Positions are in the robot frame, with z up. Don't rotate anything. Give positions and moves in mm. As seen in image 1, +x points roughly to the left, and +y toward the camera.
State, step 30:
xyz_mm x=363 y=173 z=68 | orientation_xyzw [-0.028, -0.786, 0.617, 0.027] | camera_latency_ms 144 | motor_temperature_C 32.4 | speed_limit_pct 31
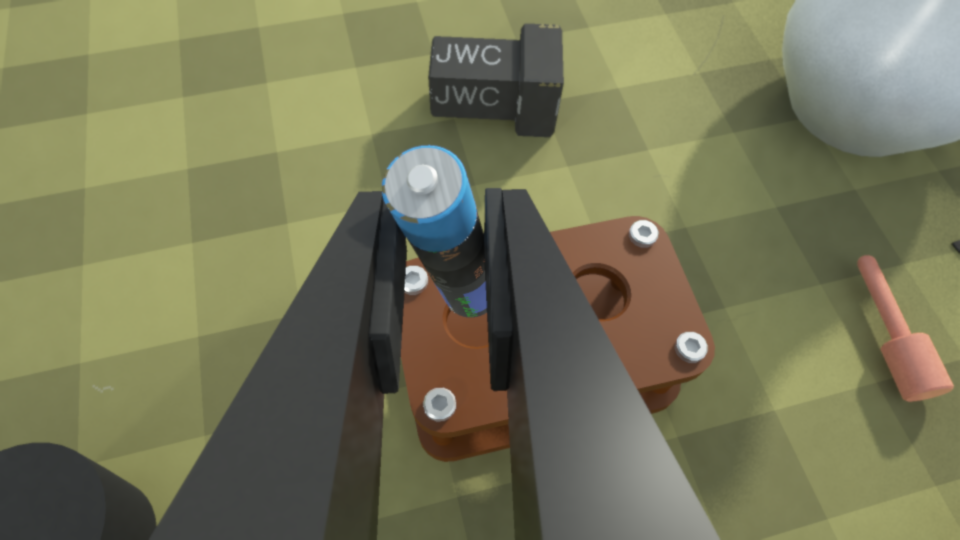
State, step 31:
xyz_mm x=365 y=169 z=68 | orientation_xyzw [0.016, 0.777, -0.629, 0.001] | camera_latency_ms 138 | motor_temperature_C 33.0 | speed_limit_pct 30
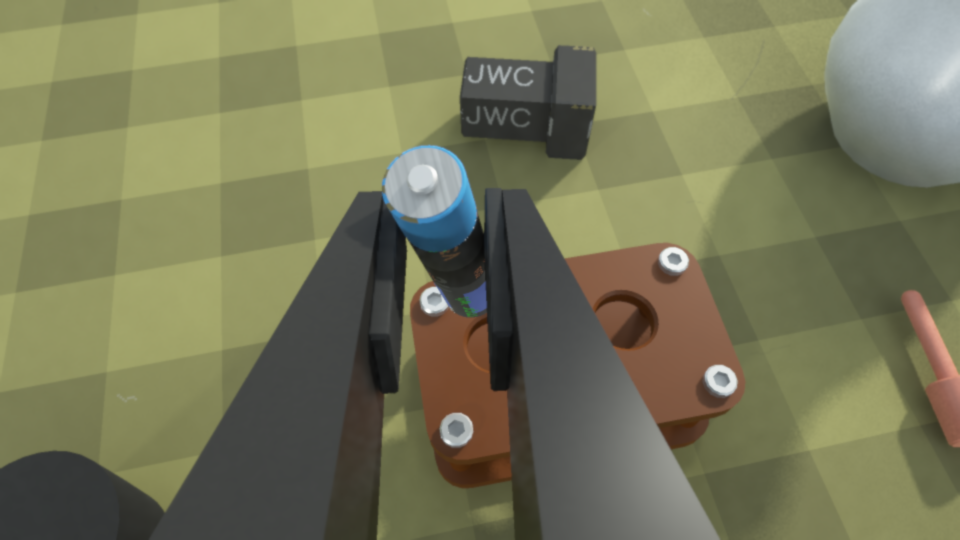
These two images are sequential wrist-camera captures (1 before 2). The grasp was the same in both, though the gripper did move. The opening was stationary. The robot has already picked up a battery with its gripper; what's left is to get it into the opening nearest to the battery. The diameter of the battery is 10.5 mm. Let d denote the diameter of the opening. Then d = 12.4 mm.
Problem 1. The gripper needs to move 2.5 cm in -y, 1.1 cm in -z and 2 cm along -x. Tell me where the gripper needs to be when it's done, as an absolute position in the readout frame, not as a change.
x=345 y=144 z=57
